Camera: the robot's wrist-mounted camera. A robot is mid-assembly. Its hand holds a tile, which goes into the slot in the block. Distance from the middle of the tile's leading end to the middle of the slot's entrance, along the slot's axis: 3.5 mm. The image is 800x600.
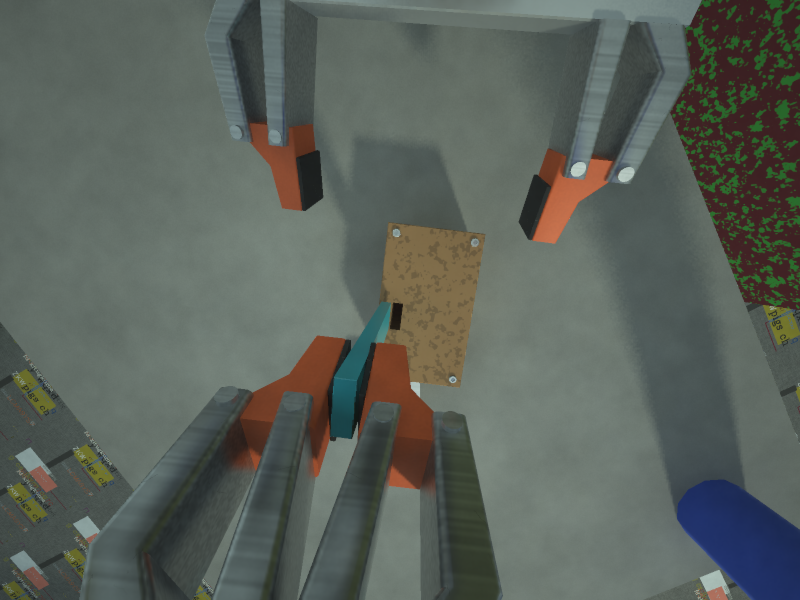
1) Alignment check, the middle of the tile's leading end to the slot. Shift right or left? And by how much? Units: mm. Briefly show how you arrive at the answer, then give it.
Tip at (385, 315), slot at (396, 316)
Gap along the axis ≈ 3.5 mm
Pushed straight in, it lands at (385, 313)
Its miss has a component of 10.9 px left
Scale that way ≈ 1.66 px/mm
Offset = 10.9 / 1.66 = 6.6 mm
Answer: 6.6 mm right
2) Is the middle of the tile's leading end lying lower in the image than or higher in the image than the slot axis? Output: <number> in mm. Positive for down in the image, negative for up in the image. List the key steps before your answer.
Tip at (385, 315), slot at (396, 316)
Gap along the axis ≈ 3.5 mm
Pushed straight in, it lands at (385, 313)
Its miss has a component of 2.5 px up in the image
Scale that way ≈ 1.63 px/mm
Offset = 2.5 / 1.63 = 1.5 mm
Answer: -1.5
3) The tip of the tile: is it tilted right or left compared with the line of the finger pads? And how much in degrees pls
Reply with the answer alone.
2° right
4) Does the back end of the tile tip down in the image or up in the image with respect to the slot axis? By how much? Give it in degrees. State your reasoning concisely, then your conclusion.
Tip at (385, 315)
50 mm back along its center line: (372, 342)
If it were straight, that would be at (376, 341)
The difference has a component of 1.8 px down in the image
At about 2.32 px/mm, that's 1.8 / 2.32 = 0.8 mm
Its back end leans asin(0.8 / 50) = 1° that way, so its tip points up in the image
Answer: 1° down
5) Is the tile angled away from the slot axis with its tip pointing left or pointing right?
right
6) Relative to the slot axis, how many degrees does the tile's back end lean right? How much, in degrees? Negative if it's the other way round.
-2
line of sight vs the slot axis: 13°
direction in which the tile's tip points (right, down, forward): [0.05, -0.18, 0.98]
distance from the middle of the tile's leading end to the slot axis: 6.7 mm
